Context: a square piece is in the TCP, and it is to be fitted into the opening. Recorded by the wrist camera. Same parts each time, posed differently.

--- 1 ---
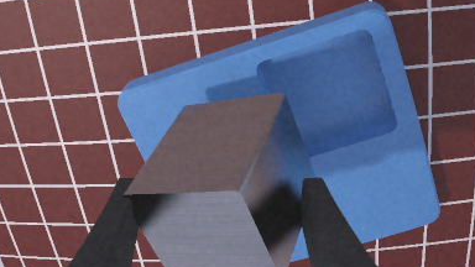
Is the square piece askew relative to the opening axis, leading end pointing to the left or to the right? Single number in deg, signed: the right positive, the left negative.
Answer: 14
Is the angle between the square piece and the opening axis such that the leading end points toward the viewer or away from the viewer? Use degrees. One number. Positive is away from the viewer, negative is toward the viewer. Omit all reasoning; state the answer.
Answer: -10
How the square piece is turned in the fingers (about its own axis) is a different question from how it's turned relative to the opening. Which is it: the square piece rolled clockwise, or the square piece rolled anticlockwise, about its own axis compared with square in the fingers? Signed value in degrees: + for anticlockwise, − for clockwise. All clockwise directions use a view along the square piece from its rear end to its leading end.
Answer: 22
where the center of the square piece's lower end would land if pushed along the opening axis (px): (252, 124)
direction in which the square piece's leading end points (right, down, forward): [0.34, -0.48, 0.81]

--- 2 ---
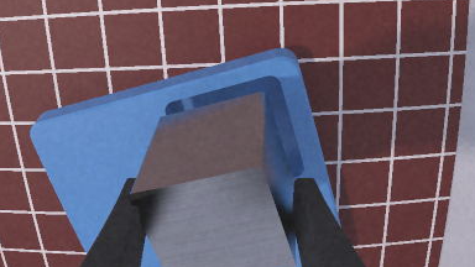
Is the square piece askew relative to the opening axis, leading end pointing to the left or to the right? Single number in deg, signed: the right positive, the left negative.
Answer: 3
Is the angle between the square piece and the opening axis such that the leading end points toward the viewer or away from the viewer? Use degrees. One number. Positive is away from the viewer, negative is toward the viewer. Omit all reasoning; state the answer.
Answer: -4
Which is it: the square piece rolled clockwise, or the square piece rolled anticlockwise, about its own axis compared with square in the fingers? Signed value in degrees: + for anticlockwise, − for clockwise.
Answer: 18
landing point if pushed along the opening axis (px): (228, 140)
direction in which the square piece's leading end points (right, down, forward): [0.10, -0.36, 0.93]

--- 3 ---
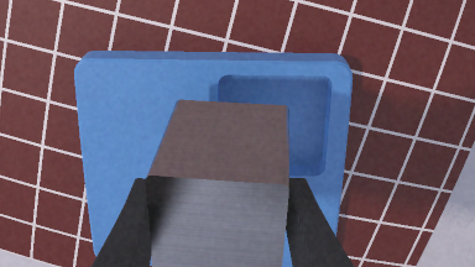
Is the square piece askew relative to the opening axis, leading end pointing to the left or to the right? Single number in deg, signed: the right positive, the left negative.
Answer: 5
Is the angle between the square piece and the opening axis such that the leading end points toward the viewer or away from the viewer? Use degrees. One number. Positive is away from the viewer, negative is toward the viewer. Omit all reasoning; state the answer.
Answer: -4
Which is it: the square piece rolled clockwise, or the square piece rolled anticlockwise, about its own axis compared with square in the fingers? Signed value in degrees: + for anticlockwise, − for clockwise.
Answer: 0
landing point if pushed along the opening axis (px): (232, 128)
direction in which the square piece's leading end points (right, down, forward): [0.12, -0.36, 0.92]

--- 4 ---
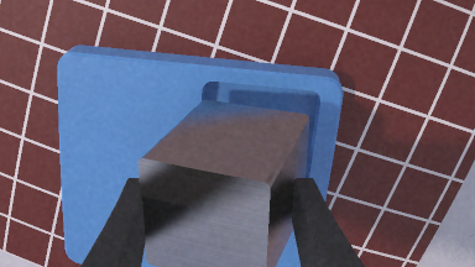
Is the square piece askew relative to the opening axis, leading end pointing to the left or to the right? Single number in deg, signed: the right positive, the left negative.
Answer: 16
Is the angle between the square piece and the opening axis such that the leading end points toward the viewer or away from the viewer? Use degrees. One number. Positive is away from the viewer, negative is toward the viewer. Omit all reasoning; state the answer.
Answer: -3
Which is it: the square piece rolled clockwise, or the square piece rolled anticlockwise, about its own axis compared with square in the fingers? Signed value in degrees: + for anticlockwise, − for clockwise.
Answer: 0
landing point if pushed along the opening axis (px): (253, 143)
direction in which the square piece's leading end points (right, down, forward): [0.37, -0.28, 0.89]

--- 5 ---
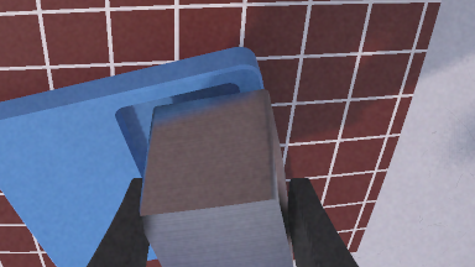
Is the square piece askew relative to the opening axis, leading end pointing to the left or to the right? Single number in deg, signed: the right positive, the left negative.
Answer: 8
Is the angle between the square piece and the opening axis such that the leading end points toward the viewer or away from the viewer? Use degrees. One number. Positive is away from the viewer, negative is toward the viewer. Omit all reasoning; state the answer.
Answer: 2
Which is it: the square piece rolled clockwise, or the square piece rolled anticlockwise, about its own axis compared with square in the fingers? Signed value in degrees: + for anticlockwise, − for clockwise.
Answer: 12
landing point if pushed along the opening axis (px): (219, 132)
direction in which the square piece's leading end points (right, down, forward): [0.01, -0.57, 0.82]

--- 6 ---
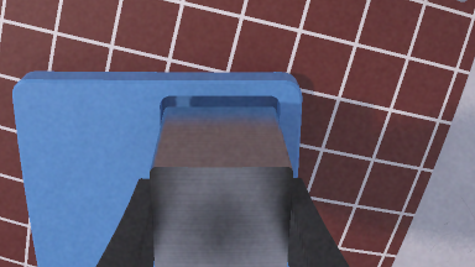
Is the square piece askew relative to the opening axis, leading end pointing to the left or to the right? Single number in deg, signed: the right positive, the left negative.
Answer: 0
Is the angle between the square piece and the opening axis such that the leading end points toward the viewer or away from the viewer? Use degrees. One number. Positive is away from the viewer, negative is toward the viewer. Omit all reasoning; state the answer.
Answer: 0
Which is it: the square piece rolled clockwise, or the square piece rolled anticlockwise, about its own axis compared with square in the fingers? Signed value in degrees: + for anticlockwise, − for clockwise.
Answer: 0
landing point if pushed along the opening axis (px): (219, 150)
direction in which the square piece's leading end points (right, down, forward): [0.00, -0.25, 0.97]

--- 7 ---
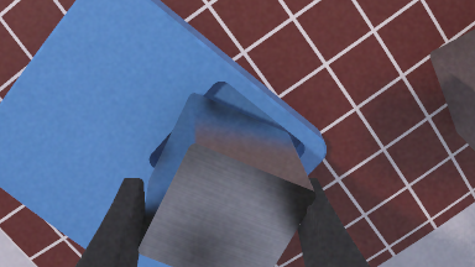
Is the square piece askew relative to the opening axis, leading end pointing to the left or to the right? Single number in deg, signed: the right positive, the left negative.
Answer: -2
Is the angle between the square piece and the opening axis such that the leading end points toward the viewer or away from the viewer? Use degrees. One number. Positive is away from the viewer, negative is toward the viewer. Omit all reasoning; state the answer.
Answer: 2
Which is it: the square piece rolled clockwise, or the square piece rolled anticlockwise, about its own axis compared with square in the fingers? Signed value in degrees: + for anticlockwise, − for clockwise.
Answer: -25
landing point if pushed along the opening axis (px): (218, 154)
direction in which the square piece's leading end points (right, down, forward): [-0.04, -0.21, 0.98]

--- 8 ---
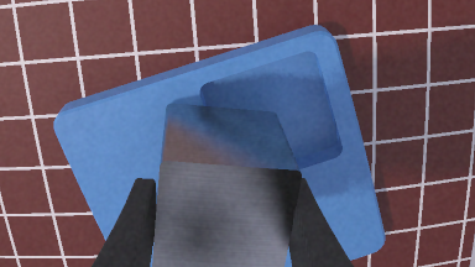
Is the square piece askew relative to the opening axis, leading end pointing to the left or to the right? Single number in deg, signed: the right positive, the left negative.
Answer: -2
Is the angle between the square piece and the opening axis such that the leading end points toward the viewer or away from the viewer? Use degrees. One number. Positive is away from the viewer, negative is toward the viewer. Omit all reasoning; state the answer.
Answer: 0
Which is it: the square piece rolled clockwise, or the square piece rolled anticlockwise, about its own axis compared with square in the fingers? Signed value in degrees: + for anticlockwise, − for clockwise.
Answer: -6
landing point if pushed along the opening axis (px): (216, 155)
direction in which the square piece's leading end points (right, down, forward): [-0.04, -0.24, 0.97]
